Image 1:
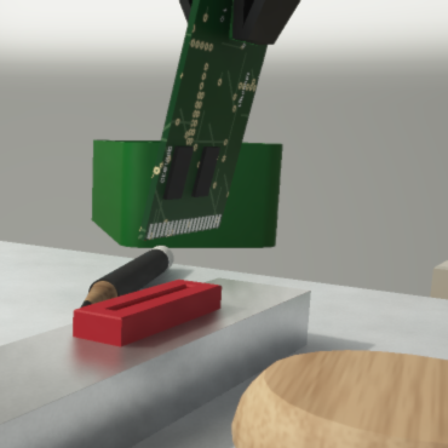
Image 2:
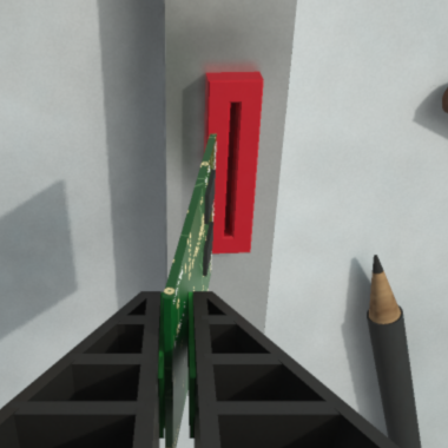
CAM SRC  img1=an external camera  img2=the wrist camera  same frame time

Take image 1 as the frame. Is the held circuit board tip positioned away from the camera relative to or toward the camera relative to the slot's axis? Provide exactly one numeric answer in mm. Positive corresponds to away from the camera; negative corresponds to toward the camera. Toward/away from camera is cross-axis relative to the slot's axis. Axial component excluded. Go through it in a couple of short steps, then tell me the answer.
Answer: Image 1: tip at (181, 232), slot at (153, 296)
Image 2: tip at (210, 206), slot at (231, 174)
Let g be the gap along the axis, d the offset away from image 1's camera, and s the offset to the right in image 1
s ≈ 6.7 mm
In image 1 it looks 16.5 mm out along the axis: 0.98 g + 0.21 d = 16.5
In image 2 it looks 6.3 mm out along the axis: 0.45 g + 0.87 d + 0.19 s = 6.3
Solving: g = 17.5 mm, d = -3.3 mm
So: -3.3

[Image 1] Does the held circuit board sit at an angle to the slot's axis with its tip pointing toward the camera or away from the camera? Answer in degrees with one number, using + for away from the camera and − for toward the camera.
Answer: 5

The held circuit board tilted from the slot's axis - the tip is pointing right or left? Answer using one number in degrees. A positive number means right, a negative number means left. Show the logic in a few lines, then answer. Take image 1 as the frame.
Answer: Tip at (181, 232)
30 mm back along its center line: (211, 115)
If it were straight, that would be at (187, 112)
The difference has a component of 23.6 px right
At about 4.12 px/mm, that's 23.6 / 4.12 = 5.7 mm
Its back end leans asin(5.7 / 30) = 11° that way, so its tip points left
So: -11
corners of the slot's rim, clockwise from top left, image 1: (106, 308), (186, 284), (193, 285), (114, 310)
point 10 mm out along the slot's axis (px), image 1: (154, 259)
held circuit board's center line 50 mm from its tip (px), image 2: (181, 331)
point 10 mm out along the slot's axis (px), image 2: (236, 191)
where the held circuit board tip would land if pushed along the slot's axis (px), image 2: (204, 176)
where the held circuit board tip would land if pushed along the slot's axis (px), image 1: (178, 299)
